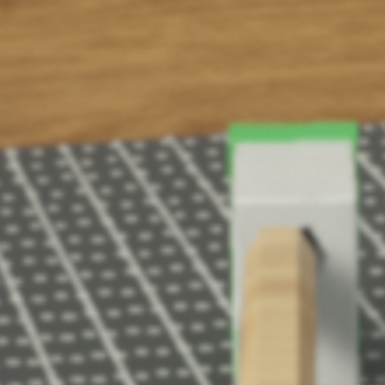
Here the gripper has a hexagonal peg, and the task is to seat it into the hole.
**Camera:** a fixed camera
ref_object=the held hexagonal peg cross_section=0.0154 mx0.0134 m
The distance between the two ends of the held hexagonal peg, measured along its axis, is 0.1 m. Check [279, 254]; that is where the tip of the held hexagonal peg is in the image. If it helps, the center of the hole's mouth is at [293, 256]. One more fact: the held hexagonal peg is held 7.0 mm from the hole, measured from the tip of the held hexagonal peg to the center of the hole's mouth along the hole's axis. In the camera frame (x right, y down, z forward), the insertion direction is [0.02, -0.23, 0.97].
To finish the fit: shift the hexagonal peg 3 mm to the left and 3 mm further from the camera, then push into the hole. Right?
No. That move goes the wrong way. Tilt the hexagonal peg's back end 3° nearer to the camera, pivoting on its leading end. Move the hexagonal peg 3 mm to the right and 3 mm further from the camera. Then guide it straight in.
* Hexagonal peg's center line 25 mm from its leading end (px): [279, 293]
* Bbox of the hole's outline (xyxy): [259, 226, 327, 287]
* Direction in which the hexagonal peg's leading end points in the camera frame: [0.03, -0.29, 0.96]
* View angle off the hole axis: 16°
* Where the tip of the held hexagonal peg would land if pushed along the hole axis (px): [279, 245]
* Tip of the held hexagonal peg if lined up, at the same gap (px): [293, 265]
